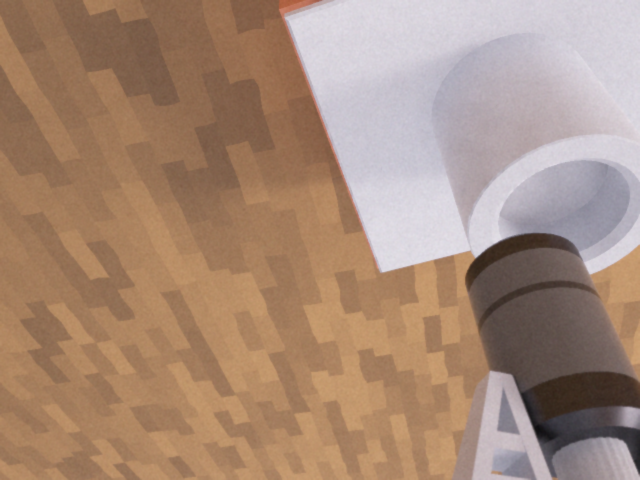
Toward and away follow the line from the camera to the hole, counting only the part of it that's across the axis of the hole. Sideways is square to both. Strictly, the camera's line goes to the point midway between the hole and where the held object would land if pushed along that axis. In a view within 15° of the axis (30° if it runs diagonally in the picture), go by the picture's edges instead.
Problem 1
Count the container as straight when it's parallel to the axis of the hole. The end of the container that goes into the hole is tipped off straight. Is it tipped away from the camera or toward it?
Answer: toward
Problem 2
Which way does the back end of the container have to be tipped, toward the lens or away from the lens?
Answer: Toward the lens
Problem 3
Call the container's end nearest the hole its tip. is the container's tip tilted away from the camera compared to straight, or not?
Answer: no
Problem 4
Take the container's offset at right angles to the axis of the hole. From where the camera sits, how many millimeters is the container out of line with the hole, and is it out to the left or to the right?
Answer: 12.5 mm, to the left
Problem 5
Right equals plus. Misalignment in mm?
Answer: -12.5 mm
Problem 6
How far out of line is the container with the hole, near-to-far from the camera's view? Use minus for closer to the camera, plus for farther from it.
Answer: -12.1 mm
